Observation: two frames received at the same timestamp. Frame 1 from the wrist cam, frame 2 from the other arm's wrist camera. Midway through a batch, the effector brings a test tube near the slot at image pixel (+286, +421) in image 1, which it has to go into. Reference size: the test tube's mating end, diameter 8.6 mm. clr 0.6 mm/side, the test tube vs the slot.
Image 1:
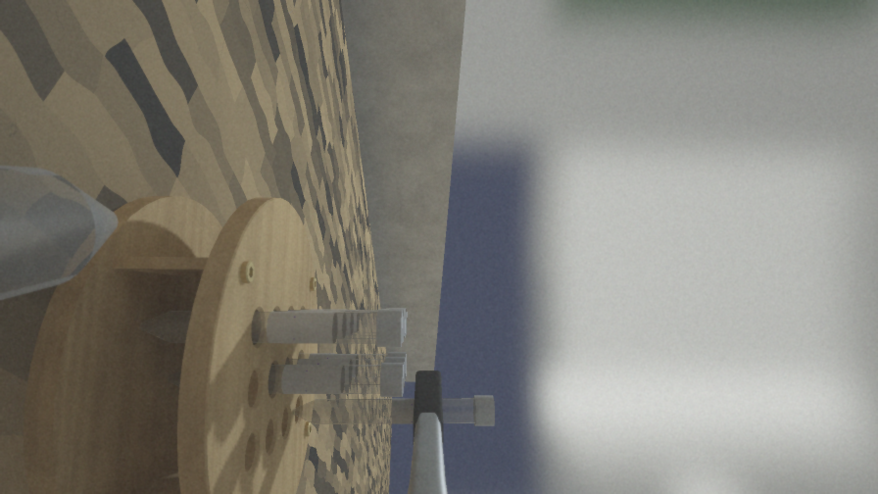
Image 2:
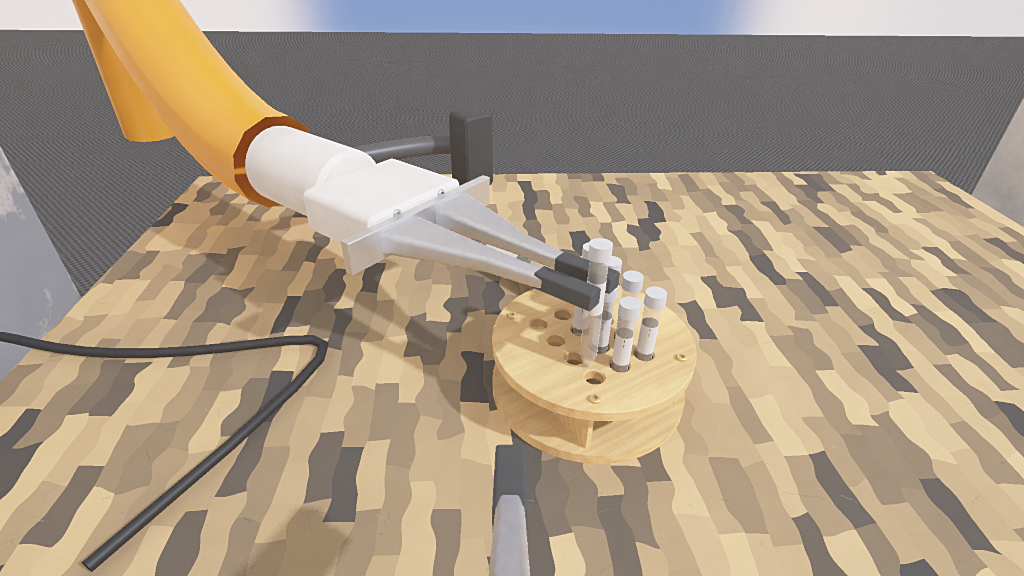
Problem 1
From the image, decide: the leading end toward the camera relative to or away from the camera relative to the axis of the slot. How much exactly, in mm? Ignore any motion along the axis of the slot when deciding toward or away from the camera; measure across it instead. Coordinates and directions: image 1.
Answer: Away, 8 mm
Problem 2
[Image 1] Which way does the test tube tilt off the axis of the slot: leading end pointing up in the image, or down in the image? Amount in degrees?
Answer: 0 deg
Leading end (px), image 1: [294, 411]
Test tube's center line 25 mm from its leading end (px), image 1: [363, 411]
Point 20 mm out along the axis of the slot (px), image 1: [345, 421]
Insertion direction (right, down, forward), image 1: [-1.00, -0.01, -0.03]
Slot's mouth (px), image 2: [574, 357]
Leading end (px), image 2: [586, 366]
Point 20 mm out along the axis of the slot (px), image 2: [577, 327]
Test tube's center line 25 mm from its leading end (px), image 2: [591, 327]
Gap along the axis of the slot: 0 mm
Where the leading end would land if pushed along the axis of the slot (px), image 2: [586, 366]
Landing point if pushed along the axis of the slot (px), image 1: [293, 411]
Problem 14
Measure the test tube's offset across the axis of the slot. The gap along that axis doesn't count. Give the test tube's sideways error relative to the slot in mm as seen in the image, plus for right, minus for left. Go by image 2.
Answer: +7 mm
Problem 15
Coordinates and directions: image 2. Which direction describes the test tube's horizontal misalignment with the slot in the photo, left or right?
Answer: Right
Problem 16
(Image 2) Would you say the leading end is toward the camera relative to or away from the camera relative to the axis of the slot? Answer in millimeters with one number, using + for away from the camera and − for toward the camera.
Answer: -6
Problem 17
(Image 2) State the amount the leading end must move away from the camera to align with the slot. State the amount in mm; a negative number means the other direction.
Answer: +6
